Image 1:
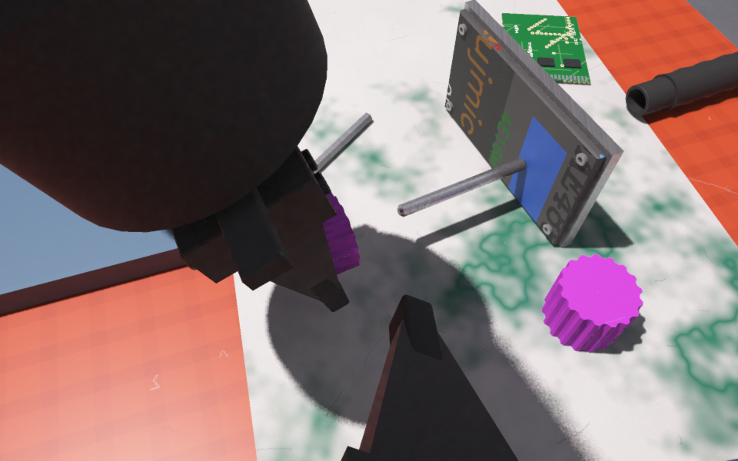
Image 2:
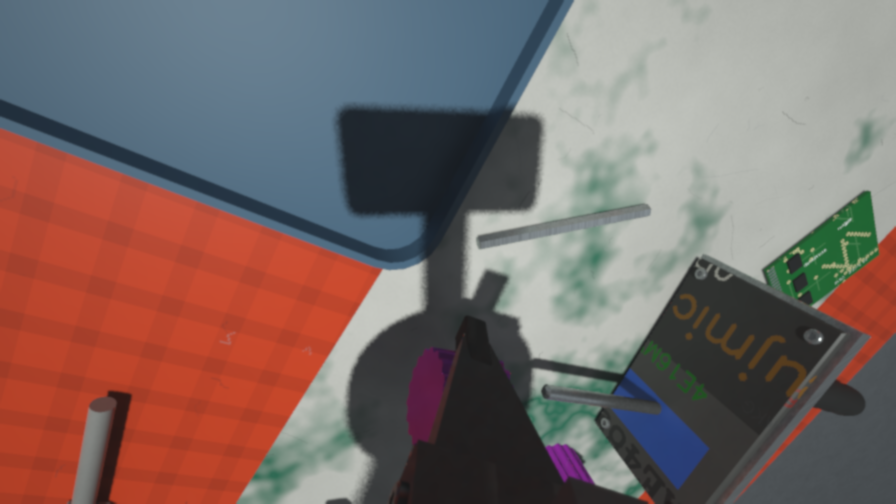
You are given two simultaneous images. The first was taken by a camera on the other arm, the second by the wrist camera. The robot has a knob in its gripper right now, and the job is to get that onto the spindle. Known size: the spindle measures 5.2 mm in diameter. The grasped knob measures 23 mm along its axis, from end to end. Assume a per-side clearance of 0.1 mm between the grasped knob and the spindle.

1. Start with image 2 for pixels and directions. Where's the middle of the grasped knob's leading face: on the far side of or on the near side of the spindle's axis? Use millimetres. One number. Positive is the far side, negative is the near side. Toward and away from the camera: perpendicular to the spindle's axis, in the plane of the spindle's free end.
-4
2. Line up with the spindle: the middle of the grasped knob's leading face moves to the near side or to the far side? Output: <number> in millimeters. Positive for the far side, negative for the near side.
4
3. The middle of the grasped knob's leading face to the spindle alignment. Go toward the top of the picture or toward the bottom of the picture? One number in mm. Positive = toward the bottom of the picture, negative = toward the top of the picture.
-6
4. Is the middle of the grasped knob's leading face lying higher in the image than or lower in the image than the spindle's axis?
lower
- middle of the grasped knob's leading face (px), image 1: (343, 229)
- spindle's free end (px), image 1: (398, 211)
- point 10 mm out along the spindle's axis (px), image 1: (375, 220)
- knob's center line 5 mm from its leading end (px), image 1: (330, 234)
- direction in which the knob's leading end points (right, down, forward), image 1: [0.90, -0.36, 0.25]
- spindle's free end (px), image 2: (543, 391)
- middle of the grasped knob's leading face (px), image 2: (489, 403)
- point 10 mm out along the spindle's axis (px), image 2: (520, 387)
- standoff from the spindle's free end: 25 mm
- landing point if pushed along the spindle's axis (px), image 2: (549, 411)
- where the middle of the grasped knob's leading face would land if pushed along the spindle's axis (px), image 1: (402, 205)
